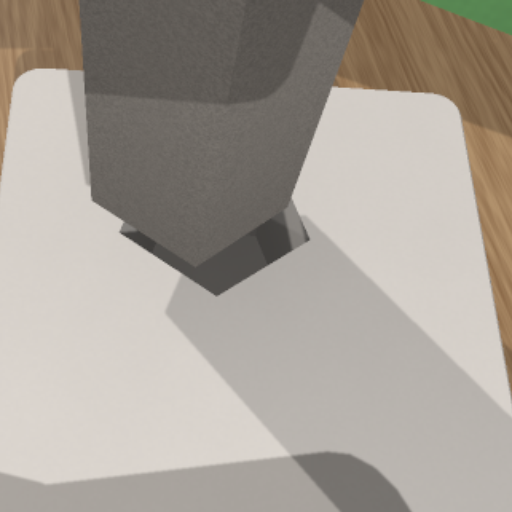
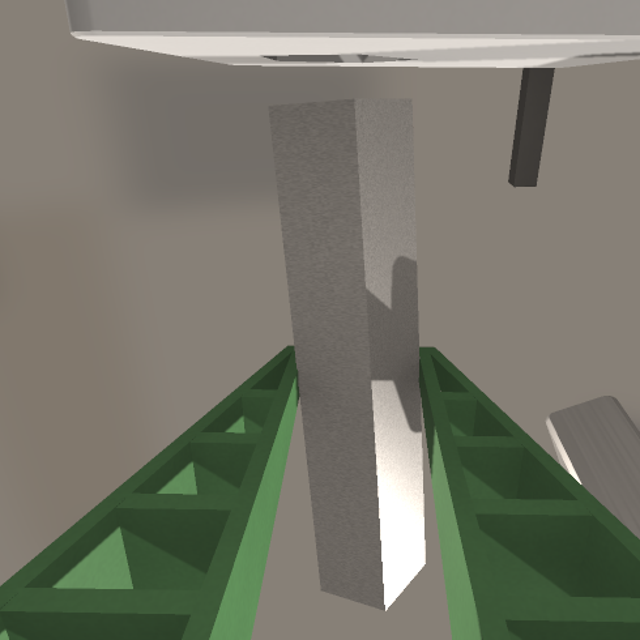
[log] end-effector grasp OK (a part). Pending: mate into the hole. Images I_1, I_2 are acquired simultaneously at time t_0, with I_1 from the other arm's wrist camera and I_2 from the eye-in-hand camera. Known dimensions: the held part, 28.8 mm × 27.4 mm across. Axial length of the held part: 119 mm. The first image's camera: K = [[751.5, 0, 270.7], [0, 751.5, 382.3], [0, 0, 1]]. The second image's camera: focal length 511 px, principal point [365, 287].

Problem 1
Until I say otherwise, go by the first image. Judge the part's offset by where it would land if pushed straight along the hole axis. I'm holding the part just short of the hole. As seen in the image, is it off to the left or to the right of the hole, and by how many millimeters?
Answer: To the left, 4 mm
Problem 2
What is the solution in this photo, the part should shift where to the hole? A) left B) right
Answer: B
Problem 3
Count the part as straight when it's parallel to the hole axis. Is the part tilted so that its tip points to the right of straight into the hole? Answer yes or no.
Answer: no
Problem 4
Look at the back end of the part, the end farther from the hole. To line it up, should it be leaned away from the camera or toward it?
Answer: Away
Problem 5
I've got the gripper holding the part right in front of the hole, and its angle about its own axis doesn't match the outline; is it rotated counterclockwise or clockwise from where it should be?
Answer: It's rotated 3° counterclockwise from where it should be.
